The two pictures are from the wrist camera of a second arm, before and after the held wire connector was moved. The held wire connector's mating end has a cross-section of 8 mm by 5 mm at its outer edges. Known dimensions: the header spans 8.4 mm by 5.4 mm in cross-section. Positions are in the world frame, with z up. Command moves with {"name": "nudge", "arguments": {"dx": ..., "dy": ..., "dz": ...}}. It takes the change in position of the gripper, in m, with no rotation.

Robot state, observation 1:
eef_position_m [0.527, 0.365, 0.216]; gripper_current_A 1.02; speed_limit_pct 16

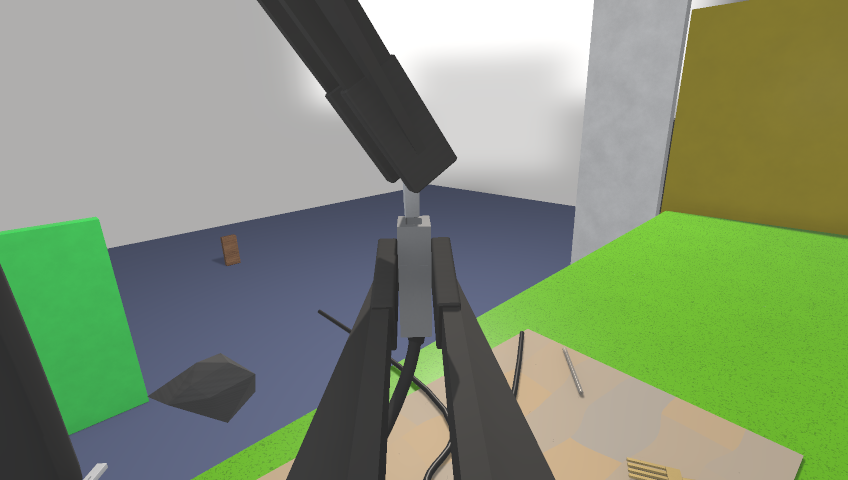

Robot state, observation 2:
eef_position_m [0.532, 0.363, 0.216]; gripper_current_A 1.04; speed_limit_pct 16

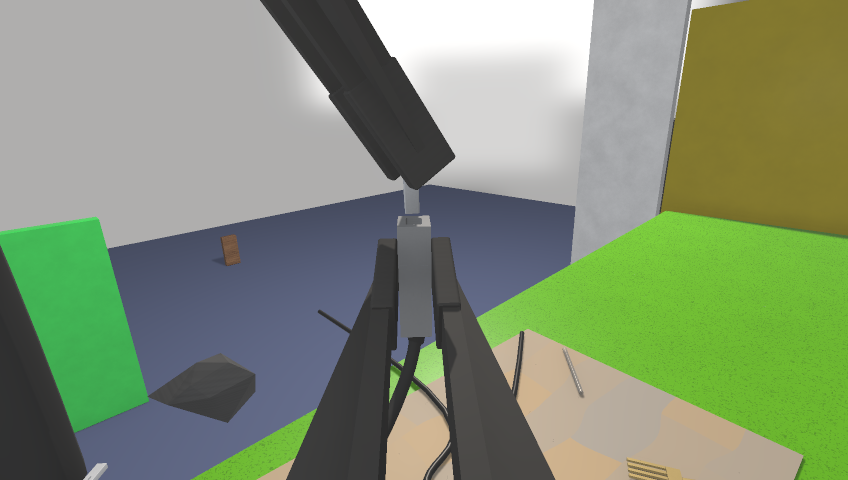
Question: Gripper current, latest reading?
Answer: 1.04 A
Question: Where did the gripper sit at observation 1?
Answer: [0.527, 0.365, 0.216]
